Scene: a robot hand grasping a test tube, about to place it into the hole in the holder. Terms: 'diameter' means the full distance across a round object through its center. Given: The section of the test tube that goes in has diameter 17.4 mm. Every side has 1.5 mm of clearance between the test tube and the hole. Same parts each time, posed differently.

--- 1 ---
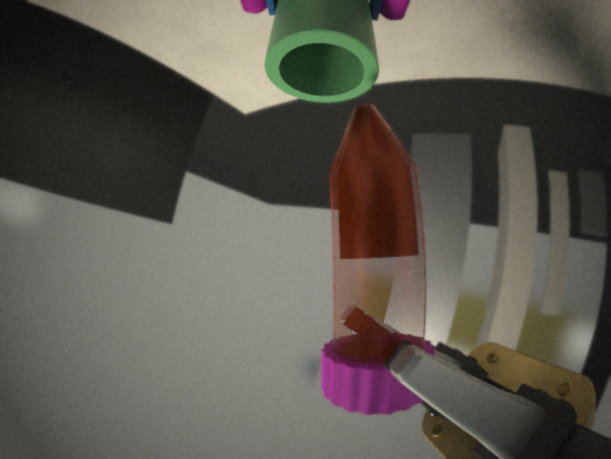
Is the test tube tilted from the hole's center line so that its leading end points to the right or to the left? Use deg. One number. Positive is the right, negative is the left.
-6
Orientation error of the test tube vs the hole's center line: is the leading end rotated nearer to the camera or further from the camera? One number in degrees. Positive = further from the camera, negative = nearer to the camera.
+3
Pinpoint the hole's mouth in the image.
(321, 72)
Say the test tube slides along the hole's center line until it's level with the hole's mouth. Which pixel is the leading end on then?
(362, 74)

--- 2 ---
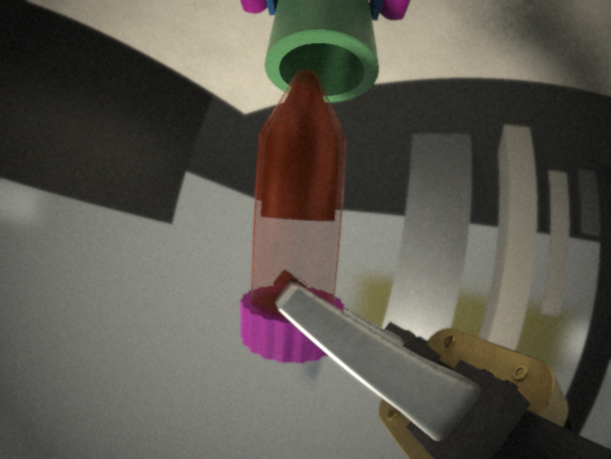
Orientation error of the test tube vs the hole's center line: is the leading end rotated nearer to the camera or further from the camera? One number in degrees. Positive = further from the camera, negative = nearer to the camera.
-9
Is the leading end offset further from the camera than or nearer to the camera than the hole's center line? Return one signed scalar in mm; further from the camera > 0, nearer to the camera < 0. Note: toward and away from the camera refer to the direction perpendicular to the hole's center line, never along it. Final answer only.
-3.7
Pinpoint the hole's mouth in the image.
(321, 72)
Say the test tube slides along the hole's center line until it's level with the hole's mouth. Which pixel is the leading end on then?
(307, 61)

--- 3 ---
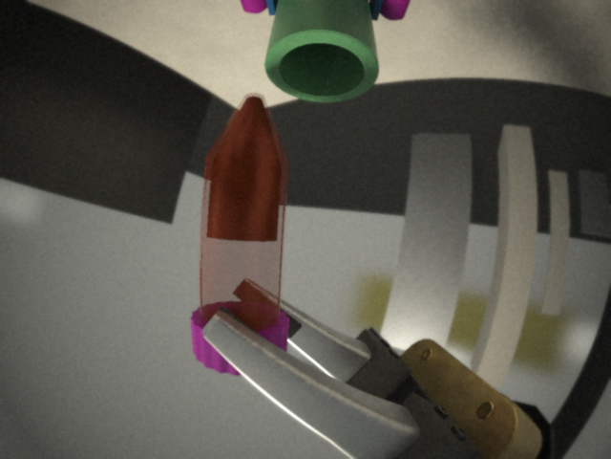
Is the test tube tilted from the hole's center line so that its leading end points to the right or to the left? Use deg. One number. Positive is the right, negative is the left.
-1
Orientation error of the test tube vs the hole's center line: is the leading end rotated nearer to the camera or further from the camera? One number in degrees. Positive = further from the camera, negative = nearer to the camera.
-5
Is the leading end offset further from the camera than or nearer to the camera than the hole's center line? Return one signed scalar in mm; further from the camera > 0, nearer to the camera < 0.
+1.6
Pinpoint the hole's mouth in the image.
(321, 72)
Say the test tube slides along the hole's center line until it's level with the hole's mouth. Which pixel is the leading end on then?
(259, 70)

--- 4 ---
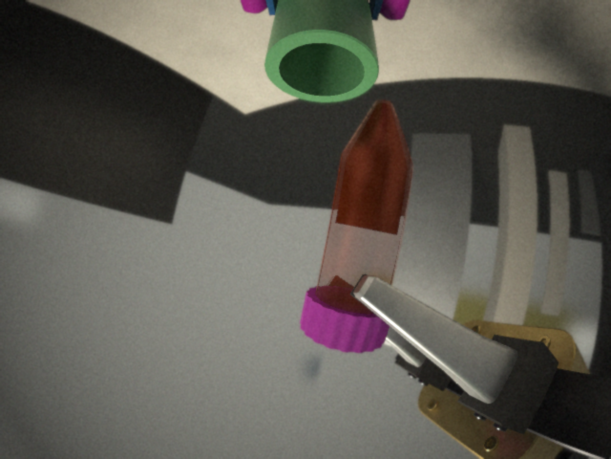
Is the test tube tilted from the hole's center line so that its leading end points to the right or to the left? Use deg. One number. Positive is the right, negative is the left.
+8
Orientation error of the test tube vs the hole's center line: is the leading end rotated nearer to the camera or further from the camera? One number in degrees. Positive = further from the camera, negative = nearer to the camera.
-6
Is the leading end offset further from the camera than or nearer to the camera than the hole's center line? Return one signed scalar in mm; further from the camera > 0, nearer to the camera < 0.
+7.3
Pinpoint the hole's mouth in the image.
(321, 72)
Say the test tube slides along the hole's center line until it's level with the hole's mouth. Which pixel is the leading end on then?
(382, 90)

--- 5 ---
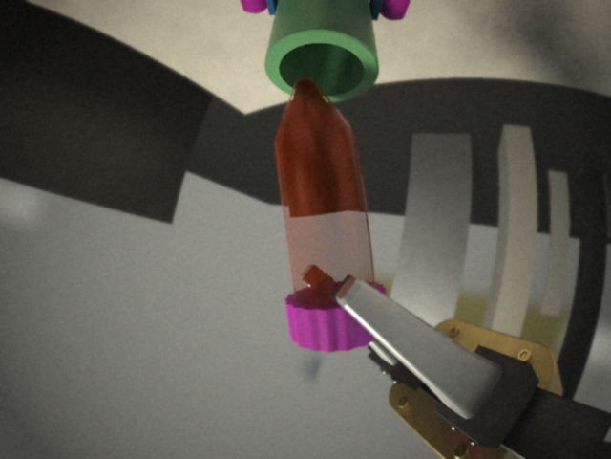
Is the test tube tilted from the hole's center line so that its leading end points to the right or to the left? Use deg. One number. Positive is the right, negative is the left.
-12
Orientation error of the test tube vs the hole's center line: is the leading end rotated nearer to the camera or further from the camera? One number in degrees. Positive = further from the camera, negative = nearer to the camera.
-4
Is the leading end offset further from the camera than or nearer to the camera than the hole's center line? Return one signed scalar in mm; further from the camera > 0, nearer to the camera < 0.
+1.3
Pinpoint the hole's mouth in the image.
(321, 72)
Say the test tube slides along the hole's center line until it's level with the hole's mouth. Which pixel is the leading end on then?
(304, 74)
